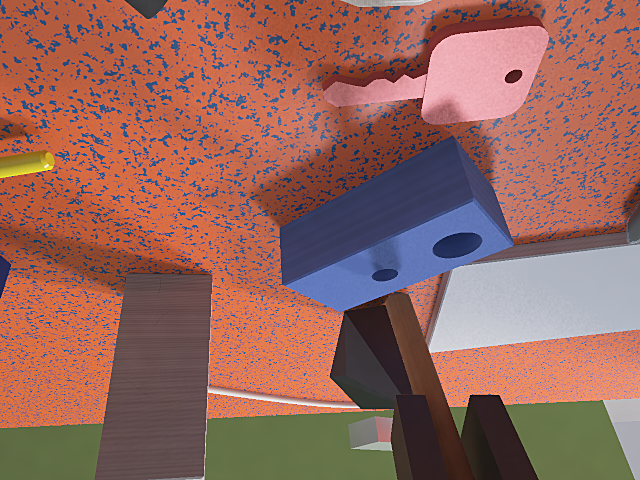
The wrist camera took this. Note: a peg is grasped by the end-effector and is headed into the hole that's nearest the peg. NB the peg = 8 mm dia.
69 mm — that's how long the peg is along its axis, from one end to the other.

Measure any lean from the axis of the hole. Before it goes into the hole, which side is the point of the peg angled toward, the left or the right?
It's angled toward the left.
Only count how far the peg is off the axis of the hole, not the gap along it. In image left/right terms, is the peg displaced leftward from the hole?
No
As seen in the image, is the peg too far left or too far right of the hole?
Too far right
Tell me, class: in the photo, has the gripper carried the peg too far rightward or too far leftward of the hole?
It has carried it too far rightward.
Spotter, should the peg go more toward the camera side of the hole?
Yes
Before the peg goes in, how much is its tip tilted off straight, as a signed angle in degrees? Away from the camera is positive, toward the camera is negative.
+3.0°
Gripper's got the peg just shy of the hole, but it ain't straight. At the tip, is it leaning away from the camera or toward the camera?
Away
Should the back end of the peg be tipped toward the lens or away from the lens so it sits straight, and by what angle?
Away from the lens, 3.0°
